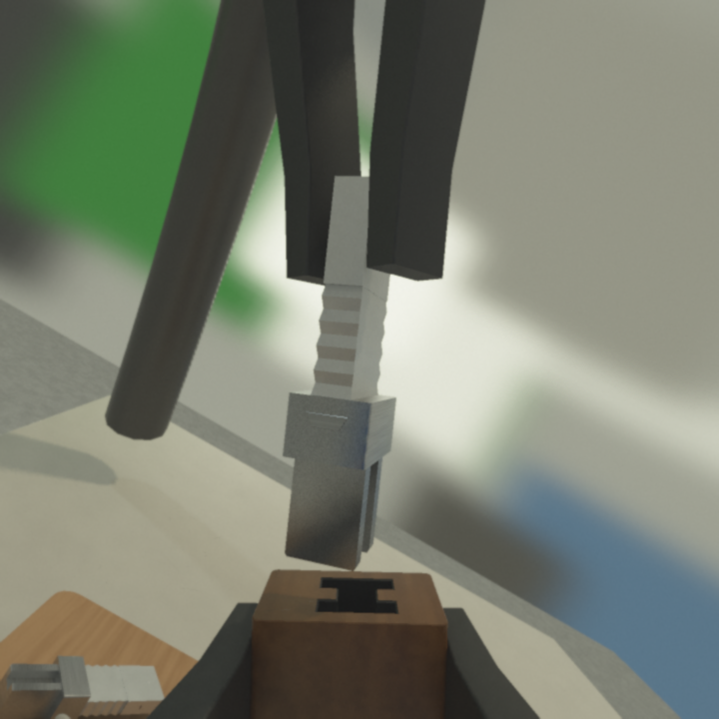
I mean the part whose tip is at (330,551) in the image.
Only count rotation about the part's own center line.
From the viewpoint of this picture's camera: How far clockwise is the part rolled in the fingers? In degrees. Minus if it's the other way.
-24

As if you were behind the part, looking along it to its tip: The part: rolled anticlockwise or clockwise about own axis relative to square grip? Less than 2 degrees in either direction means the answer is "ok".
anticlockwise
